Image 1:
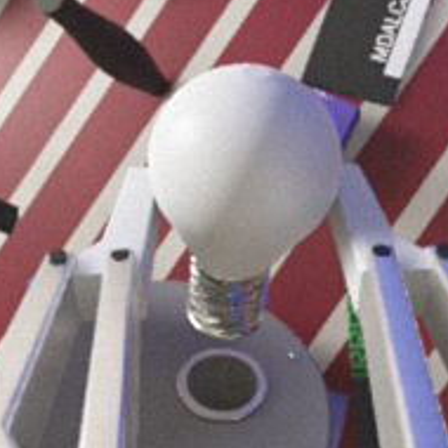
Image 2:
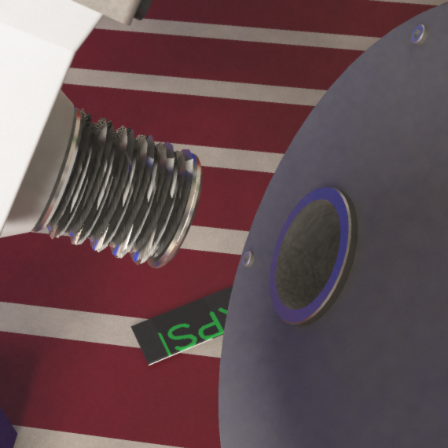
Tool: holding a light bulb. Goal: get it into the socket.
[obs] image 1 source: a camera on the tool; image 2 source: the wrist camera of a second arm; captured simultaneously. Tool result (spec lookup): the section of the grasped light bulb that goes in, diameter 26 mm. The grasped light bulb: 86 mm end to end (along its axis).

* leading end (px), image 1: (224,314)
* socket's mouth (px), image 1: (222,381)
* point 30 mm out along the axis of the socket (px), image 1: (225,319)
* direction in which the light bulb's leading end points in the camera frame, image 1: [-0.09, 0.87, 0.49]
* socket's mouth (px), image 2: (306,254)
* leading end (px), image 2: (176,211)
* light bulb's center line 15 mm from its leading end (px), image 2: (105,187)
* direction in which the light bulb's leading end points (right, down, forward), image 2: [0.81, 0.28, 0.52]
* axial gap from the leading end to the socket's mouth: 32 mm
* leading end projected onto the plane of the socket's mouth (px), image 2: (306,254)
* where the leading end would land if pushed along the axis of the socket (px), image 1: (221,381)

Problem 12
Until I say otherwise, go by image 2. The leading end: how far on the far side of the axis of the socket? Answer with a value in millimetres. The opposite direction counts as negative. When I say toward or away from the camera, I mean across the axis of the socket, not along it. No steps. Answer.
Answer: 0

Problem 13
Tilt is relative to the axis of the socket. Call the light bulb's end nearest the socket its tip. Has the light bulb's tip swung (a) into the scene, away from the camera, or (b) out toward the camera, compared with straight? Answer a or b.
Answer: b

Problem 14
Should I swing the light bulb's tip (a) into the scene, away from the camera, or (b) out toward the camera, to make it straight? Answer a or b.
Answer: a
